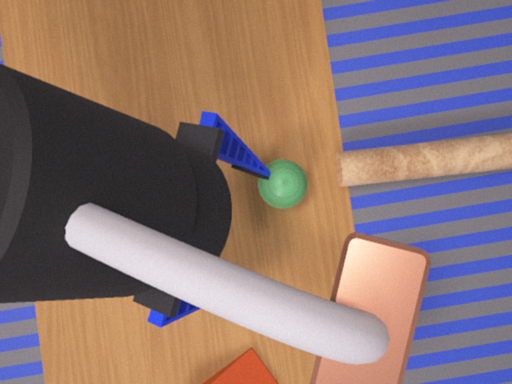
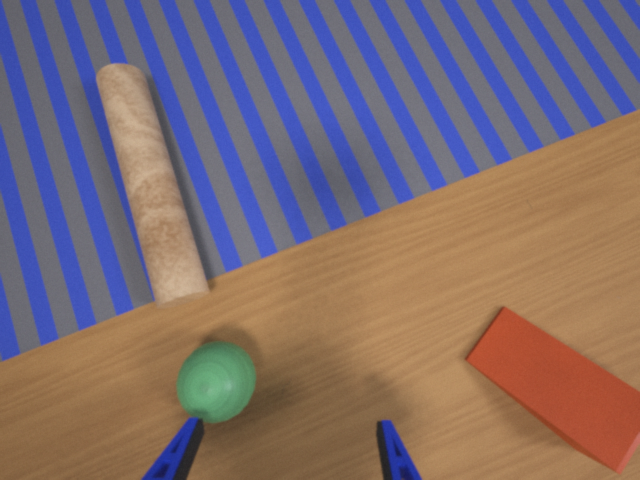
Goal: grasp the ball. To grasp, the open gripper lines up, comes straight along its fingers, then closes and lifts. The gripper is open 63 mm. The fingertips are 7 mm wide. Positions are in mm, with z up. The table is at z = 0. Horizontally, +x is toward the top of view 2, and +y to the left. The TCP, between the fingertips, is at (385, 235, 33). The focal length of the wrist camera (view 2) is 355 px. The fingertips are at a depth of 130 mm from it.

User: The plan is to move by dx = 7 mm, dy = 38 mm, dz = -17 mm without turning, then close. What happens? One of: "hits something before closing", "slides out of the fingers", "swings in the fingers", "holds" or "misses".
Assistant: holds

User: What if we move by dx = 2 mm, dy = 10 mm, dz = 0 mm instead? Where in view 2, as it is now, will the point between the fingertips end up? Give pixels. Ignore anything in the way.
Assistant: (262, 419)

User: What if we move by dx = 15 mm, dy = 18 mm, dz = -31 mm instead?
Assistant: (257, 369)

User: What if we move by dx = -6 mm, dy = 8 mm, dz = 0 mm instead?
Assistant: (268, 444)
